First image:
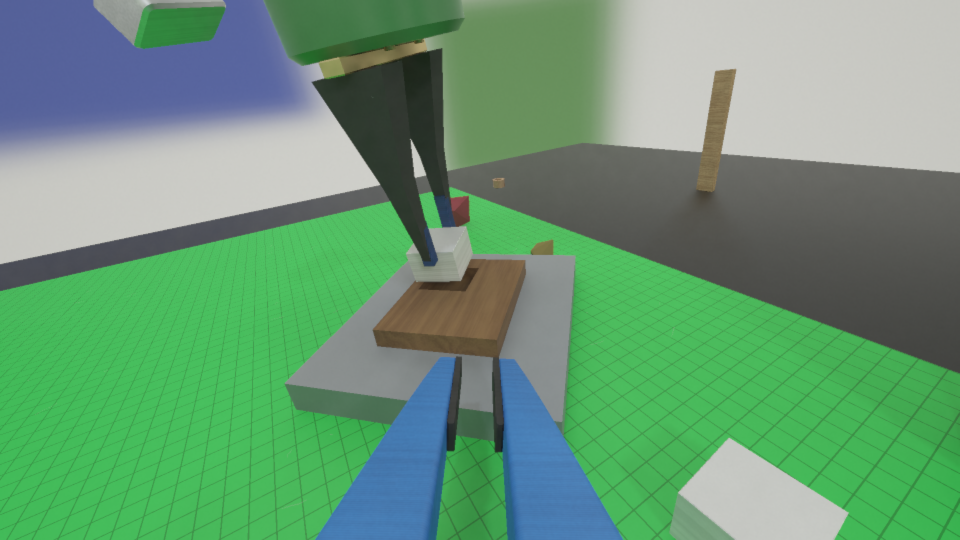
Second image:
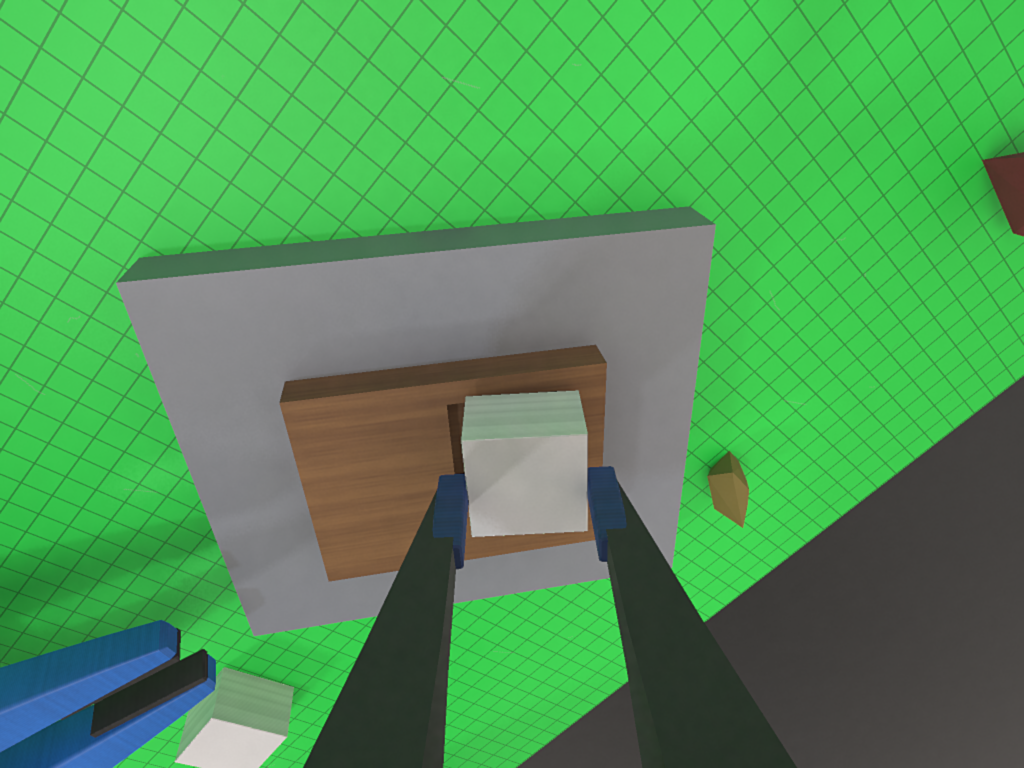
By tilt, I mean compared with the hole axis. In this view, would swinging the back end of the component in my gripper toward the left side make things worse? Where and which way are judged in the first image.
Yes
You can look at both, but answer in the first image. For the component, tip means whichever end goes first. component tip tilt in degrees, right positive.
6.4
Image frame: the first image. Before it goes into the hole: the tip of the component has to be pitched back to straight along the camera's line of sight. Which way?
Toward the lens
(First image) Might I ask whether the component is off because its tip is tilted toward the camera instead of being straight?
No
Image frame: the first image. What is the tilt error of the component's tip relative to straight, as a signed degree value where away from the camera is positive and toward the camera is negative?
+6.7°
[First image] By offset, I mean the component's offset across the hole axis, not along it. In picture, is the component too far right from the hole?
No
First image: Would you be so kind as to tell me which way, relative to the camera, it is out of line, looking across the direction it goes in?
Away from the camera
